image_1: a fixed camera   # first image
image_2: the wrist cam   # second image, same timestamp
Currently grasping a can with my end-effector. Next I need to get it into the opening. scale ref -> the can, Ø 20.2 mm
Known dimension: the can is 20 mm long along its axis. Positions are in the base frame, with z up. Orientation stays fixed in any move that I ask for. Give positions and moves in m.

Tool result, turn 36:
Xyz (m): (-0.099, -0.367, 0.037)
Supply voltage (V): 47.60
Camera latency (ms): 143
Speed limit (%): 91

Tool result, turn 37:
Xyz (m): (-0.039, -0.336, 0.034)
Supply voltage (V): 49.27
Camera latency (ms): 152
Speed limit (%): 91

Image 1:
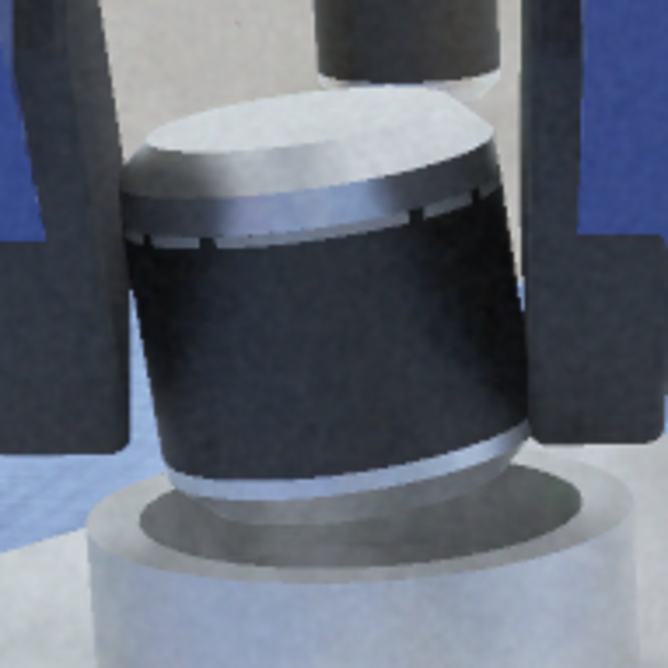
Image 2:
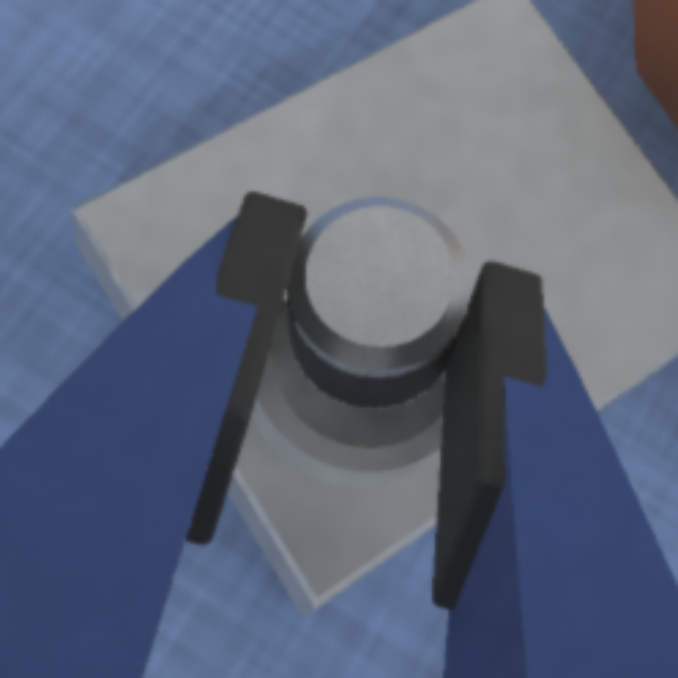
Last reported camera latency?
152 ms
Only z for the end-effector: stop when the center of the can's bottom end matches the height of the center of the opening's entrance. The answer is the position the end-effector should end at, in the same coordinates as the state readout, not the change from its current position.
(-0.039, -0.336, 0.033)
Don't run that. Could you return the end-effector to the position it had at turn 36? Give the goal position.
(-0.099, -0.367, 0.037)
